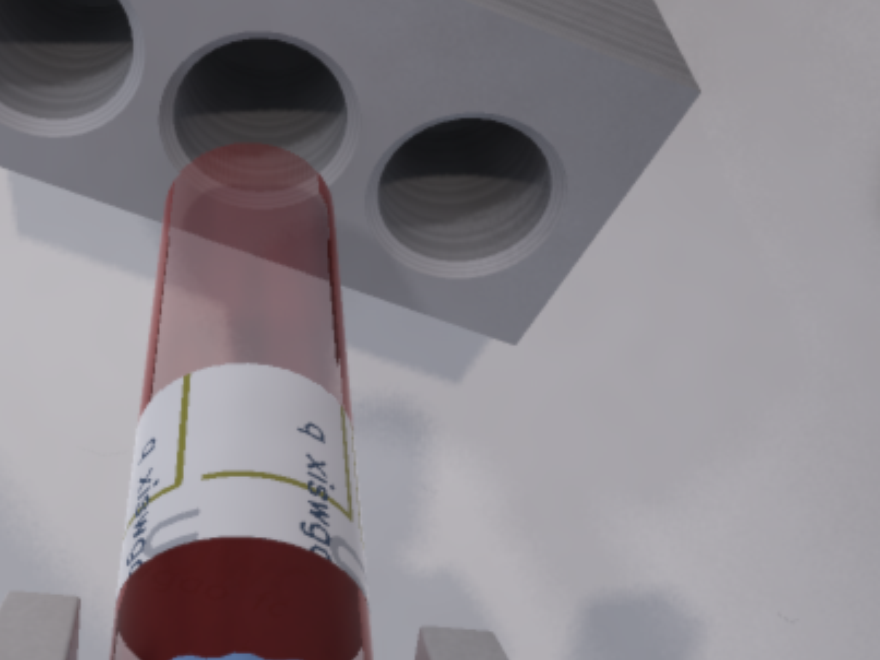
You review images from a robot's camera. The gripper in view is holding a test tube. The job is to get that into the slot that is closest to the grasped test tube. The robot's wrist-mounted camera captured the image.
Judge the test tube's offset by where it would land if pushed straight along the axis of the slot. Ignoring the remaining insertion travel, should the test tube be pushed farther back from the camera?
No.

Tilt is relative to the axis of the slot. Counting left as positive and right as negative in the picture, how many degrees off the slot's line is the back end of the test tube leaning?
-2.4°
